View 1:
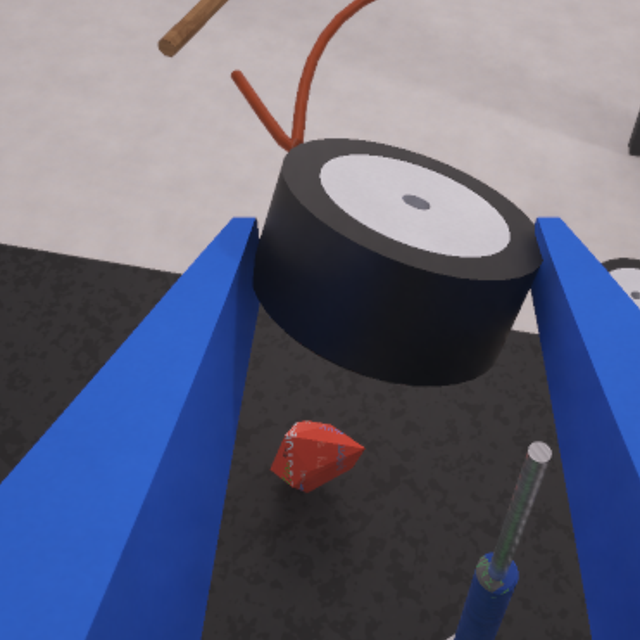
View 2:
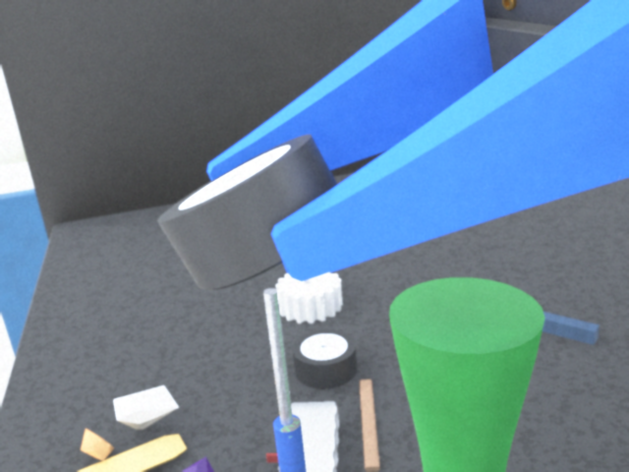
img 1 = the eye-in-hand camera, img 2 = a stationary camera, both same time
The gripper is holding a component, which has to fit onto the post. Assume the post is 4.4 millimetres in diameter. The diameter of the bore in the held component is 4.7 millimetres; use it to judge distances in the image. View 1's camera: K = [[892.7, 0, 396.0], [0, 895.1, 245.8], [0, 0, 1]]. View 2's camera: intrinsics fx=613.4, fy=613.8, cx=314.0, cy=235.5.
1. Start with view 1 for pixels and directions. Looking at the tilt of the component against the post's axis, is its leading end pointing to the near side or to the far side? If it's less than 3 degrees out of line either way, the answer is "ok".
Near side
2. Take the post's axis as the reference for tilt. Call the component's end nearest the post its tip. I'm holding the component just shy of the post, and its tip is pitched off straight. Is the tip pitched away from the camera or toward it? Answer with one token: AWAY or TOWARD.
TOWARD
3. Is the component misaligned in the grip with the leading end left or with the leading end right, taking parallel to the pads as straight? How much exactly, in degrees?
Left, 18.6 degrees
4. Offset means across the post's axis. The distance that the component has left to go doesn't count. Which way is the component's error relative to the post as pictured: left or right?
Left
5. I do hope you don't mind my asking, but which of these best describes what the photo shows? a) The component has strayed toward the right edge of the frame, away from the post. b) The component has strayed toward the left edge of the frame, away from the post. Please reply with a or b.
b
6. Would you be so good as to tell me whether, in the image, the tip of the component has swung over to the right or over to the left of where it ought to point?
It has swung 10.5° over to the left.
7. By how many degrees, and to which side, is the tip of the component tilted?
10.5° to the left
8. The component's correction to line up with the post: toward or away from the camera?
Toward
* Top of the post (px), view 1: [539, 452]
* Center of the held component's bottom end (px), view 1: [377, 305]
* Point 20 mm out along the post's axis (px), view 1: [561, 390]
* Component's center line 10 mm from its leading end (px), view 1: [396, 254]
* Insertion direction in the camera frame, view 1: [-0.07, 0.69, 0.72]
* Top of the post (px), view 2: [270, 291]
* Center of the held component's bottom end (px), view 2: [273, 243]
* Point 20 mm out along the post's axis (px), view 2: [263, 234]
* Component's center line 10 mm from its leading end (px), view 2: [253, 210]
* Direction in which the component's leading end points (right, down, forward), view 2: [0.47, 0.85, 0.25]
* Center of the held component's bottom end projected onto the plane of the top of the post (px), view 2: [285, 345]
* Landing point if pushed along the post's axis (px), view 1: [368, 407]
